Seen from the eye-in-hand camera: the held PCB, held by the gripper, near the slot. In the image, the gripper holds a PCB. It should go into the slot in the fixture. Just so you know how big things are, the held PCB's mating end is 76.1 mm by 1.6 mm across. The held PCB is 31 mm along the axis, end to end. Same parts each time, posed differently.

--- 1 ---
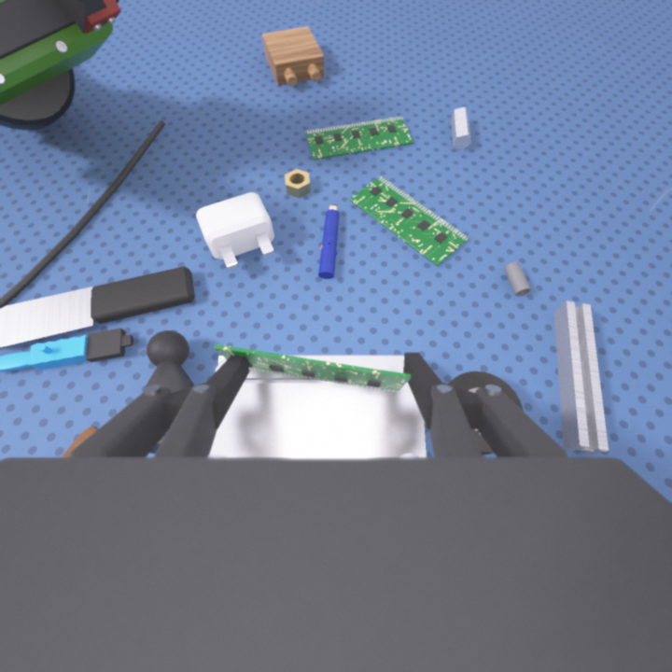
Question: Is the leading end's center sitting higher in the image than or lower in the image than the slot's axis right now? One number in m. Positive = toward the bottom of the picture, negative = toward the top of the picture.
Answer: -0.0006
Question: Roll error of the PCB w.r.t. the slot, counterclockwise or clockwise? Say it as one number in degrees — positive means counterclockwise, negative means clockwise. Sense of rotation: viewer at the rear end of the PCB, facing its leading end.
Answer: -9
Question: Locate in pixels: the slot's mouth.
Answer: [307, 380]
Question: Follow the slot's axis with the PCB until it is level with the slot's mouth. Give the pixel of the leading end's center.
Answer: [315, 379]
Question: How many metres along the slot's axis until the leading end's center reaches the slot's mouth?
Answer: Hard to tell when looking along the axis: probably 0.0000 to 0.0170 m. A side view would help.

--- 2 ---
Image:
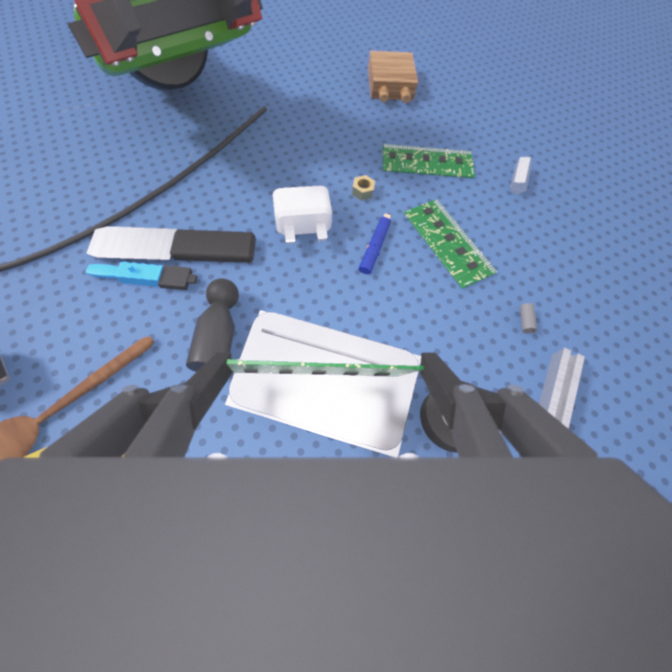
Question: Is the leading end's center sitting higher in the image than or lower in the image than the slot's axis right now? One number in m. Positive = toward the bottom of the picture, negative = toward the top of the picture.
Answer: 0.0197
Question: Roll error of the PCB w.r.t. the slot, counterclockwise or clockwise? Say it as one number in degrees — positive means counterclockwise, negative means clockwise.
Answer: 17
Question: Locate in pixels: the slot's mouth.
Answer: [324, 348]
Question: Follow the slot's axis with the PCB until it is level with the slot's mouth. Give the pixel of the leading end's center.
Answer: [321, 382]
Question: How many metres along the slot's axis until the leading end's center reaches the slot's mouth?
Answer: Hard to tell when looking along the axis: probably 0.0280 to 0.0490 m. A side view would help.
